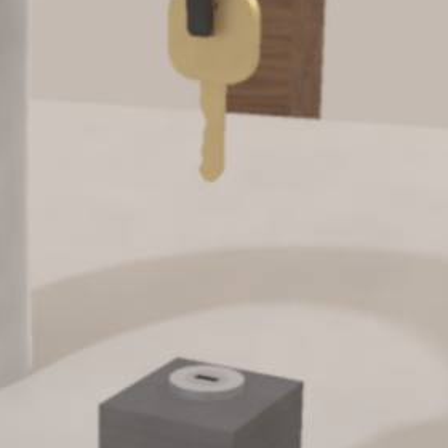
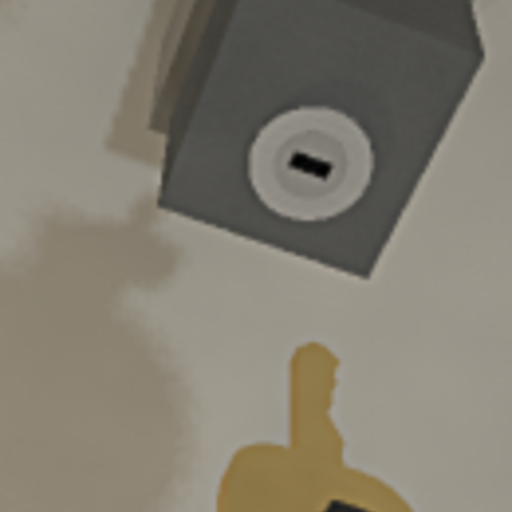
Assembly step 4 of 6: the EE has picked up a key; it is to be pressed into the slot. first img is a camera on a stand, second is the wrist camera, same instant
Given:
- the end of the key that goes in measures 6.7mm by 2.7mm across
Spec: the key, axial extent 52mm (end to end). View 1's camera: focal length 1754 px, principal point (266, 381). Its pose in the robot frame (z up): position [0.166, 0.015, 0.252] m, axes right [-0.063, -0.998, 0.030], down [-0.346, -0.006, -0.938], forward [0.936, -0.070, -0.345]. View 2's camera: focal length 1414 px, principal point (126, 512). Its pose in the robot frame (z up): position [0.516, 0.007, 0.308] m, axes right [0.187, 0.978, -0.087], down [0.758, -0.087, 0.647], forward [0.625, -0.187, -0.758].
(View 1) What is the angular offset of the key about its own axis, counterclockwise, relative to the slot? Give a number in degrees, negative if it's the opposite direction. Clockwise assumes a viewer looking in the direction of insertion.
0
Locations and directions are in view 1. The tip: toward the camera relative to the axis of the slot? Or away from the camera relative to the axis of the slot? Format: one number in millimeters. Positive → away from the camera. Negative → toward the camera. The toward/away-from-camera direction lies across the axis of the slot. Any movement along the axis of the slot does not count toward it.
0
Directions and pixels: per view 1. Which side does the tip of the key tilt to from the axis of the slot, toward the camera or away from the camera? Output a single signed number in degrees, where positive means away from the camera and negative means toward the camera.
0
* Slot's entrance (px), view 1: (206, 378)
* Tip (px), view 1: (210, 180)
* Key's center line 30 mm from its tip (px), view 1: (212, 69)
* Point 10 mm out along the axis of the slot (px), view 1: (207, 344)
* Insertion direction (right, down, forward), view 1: [-0.03, 0.94, 0.35]
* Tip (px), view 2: (315, 350)
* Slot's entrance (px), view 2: (310, 165)
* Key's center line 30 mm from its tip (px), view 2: (318, 484)
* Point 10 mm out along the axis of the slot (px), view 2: (311, 193)
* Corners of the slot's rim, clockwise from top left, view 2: (294, 150), (333, 164), (326, 180), (287, 166)
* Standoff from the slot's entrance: 57 mm
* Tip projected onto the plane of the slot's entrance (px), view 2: (310, 165)
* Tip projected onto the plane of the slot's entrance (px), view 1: (206, 378)
